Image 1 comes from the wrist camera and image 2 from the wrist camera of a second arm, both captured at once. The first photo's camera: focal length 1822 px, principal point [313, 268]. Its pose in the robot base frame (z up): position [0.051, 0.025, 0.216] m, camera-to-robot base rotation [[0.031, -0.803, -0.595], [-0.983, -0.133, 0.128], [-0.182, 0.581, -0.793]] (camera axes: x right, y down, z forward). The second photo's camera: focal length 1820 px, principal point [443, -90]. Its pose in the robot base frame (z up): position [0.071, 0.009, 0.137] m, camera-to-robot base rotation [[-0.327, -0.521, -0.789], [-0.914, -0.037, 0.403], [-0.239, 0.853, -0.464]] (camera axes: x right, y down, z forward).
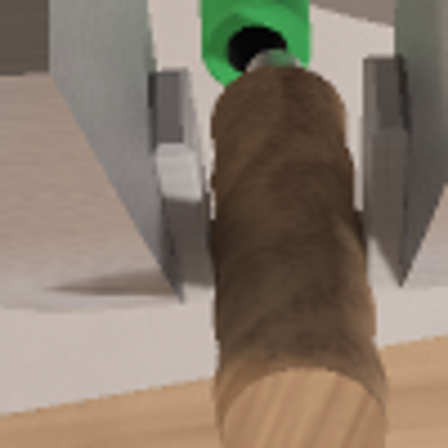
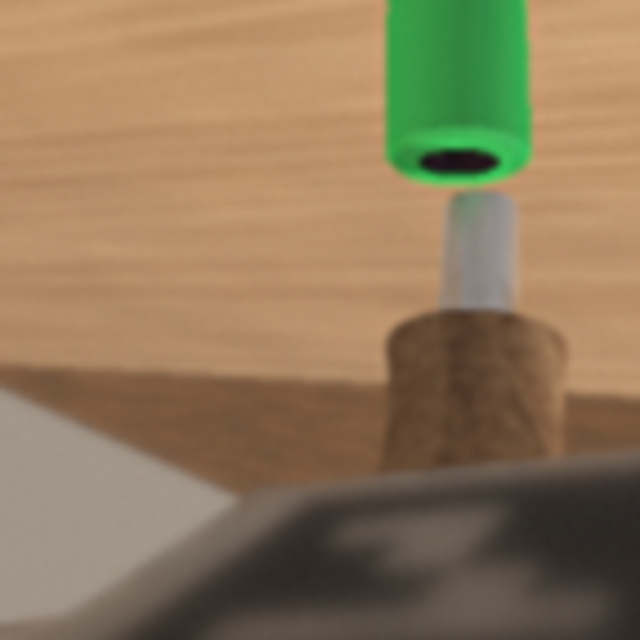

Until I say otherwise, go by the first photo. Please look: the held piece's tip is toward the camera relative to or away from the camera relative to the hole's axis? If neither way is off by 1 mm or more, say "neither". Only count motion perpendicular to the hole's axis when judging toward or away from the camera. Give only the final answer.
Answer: neither
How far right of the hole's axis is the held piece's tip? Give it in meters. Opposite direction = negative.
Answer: 0.001
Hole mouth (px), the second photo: [458, 162]
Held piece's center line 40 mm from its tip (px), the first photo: [301, 409]
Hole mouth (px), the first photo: [256, 51]
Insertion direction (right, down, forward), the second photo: [-0.01, -0.87, 0.49]
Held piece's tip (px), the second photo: [482, 207]
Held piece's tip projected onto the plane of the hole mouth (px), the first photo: [273, 53]
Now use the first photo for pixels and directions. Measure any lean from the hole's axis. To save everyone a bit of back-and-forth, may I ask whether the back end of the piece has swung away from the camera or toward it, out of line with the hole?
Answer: Toward
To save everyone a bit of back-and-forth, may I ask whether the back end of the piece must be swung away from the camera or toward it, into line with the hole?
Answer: Away
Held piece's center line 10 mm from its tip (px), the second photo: [475, 384]
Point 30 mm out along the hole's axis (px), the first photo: [272, 331]
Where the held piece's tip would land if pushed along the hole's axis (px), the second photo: [481, 160]
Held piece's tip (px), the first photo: [275, 74]
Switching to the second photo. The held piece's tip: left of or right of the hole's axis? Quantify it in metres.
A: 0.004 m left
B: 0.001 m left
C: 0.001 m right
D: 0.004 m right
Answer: C
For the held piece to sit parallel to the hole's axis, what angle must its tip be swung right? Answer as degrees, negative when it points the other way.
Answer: -3
